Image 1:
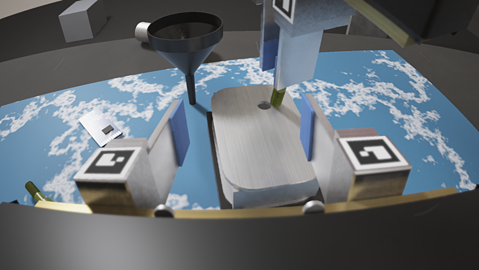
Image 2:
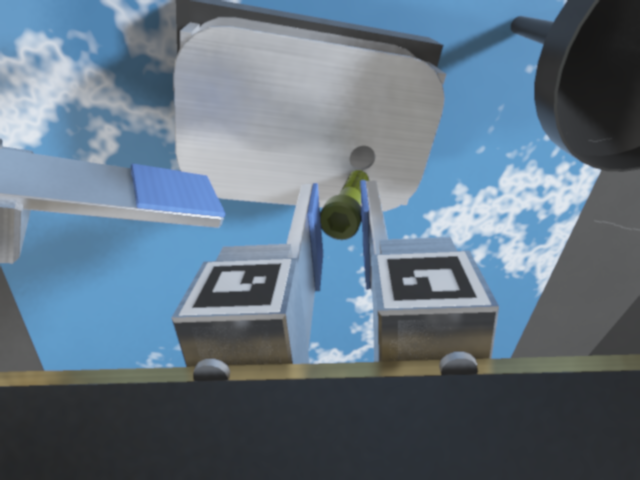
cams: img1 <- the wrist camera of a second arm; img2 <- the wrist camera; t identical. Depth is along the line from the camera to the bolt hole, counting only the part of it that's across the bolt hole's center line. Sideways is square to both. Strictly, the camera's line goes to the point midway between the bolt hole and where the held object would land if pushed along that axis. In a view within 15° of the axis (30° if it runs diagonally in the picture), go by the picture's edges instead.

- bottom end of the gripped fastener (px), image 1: (275, 102)
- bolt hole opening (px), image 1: (264, 105)
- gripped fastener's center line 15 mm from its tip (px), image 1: (279, 90)
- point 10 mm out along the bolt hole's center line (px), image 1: (265, 93)
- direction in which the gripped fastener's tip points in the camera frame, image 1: [-0.03, 0.42, 0.91]
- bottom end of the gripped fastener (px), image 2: (358, 179)
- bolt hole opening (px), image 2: (362, 158)
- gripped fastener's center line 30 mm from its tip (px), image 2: (342, 213)
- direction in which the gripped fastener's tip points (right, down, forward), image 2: [0.22, -0.46, 0.86]
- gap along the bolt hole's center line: 0.001 m
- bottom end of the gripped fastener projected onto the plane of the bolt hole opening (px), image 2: (358, 178)
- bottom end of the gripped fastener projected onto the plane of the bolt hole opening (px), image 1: (275, 104)
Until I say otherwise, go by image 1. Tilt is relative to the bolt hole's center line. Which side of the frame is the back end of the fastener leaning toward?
Right
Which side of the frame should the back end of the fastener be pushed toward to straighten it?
Left
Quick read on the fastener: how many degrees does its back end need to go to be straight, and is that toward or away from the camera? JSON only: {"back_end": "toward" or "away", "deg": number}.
{"back_end": "away", "deg": 20}
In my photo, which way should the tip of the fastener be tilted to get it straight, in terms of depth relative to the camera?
Toward the camera
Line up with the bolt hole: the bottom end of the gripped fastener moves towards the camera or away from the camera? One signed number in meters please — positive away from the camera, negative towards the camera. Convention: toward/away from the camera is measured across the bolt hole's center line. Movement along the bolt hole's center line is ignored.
-0.003
